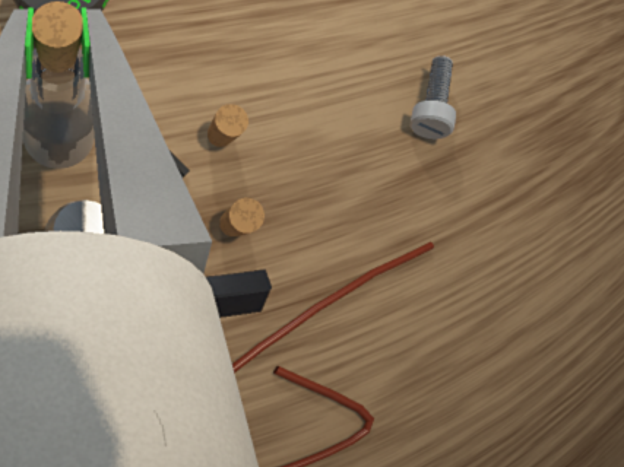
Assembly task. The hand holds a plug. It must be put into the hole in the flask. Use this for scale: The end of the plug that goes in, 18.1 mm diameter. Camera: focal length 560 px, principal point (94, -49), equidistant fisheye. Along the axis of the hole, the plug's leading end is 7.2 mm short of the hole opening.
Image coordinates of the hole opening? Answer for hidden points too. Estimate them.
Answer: (57, 64)
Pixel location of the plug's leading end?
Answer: (57, 55)
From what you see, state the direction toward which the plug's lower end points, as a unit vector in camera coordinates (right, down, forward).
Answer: [-0.05, 0.59, 0.81]
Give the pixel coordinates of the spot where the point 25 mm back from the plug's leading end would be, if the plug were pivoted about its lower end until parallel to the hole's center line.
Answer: (57, 25)
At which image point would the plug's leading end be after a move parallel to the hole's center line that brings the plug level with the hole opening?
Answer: (57, 62)
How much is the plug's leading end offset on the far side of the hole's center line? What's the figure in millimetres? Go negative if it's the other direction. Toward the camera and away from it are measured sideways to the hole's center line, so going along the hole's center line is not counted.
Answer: 1.0
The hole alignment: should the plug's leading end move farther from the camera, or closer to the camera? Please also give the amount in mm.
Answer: closer, 1.0 mm
